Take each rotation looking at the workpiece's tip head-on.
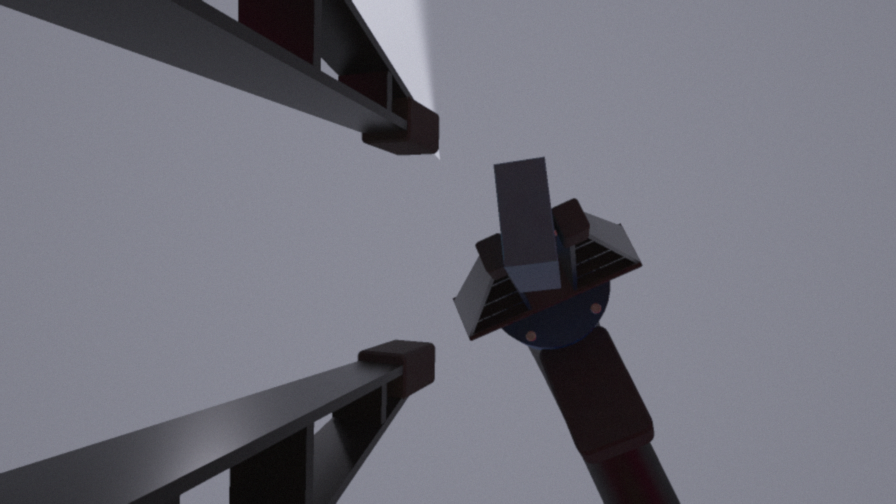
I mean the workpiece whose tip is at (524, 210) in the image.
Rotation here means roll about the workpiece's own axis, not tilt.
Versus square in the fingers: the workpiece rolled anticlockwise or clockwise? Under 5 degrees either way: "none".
clockwise
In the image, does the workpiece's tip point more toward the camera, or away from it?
toward
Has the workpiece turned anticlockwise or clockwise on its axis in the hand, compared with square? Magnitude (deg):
clockwise, 18 degrees
